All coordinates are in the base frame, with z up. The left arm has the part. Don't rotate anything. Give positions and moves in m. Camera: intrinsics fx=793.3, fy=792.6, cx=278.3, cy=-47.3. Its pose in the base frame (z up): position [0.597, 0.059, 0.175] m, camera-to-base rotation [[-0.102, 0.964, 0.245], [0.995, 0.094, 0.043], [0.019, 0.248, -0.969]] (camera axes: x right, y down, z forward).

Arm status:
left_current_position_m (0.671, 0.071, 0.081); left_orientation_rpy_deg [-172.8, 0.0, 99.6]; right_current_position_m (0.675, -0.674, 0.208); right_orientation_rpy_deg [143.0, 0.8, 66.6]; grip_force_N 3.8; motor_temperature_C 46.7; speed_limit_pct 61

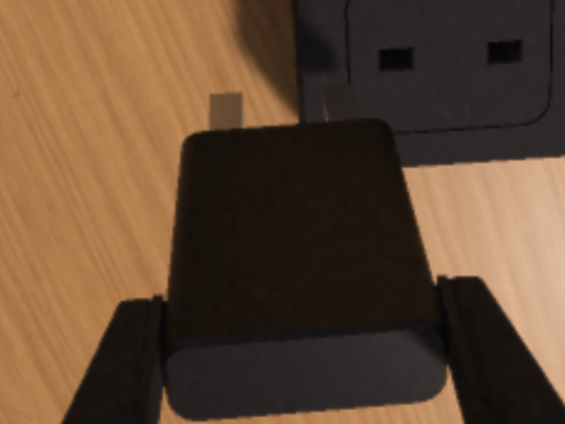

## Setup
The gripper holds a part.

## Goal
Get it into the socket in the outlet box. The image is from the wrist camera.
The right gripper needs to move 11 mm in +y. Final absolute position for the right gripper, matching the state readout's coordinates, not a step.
(0.675, -0.663, 0.208)

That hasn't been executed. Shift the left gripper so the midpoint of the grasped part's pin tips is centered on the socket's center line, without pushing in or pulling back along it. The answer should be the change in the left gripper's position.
(-0.010, 0.033, 0.000)
